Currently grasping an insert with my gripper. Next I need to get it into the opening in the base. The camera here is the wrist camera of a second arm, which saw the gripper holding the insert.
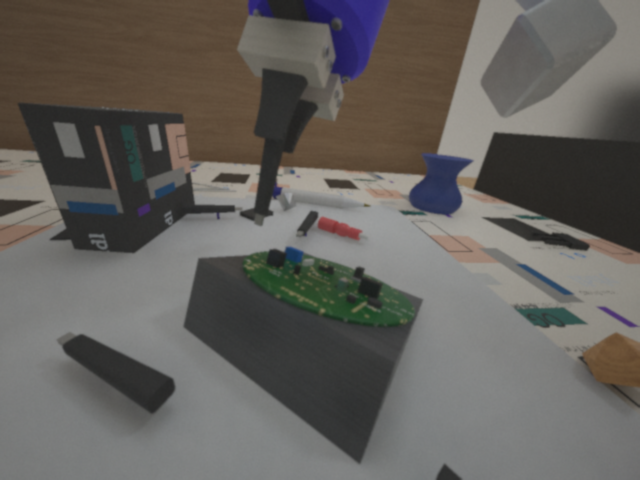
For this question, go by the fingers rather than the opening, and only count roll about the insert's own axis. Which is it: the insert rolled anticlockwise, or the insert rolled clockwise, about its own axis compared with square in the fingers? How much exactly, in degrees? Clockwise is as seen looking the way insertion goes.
Hard to tell from this view: somewhere between 43° clockwise and 16° anticlockwise. I'd look again from closer, or from another side.
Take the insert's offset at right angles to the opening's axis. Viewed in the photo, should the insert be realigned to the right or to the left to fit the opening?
Right
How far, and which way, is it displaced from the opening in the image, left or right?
14.6 mm left
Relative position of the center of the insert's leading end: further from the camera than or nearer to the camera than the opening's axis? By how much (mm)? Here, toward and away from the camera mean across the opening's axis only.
Can't tell exactly from this view: somewhere between 7.0 mm further and 18.0 mm further. A closer look or another angle would help.
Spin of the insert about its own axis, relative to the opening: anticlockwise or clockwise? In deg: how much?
Hard to tell from this view: probably between 1° anticlockwise and 61° anticlockwise. I'd look again from closer, or from another side.
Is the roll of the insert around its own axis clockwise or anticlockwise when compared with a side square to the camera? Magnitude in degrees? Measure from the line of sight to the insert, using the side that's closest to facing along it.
Can't tell exactly from this view: probably between 72° clockwise and 13° clockwise. I'd look again from closer, or from another side.
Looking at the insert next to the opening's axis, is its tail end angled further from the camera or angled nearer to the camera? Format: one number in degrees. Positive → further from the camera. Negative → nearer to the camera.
-11
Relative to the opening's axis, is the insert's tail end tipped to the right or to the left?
left
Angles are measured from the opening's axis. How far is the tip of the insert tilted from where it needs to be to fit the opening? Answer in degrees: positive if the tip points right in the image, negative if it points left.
+2°
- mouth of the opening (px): [278, 251]
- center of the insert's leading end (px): [258, 224]
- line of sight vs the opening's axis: 78°
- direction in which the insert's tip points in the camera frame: [-0.26, 0.91, 0.32]
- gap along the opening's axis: 9.5 mm
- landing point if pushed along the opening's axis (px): [254, 240]
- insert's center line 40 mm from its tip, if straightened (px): [274, 157]
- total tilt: 11°
